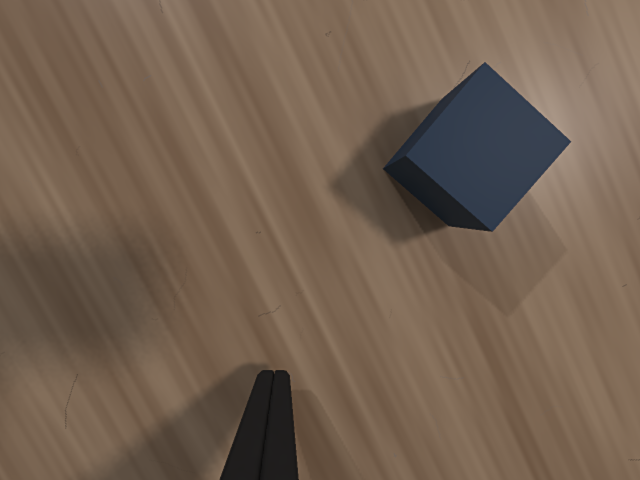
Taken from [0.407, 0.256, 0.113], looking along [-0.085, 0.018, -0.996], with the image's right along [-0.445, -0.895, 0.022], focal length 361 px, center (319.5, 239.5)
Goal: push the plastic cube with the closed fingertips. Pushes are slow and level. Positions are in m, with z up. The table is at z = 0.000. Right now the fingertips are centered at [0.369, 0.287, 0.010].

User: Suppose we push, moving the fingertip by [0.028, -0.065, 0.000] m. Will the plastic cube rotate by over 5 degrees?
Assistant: No.

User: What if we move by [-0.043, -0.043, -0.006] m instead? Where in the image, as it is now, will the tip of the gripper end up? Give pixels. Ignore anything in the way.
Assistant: [458, 420]
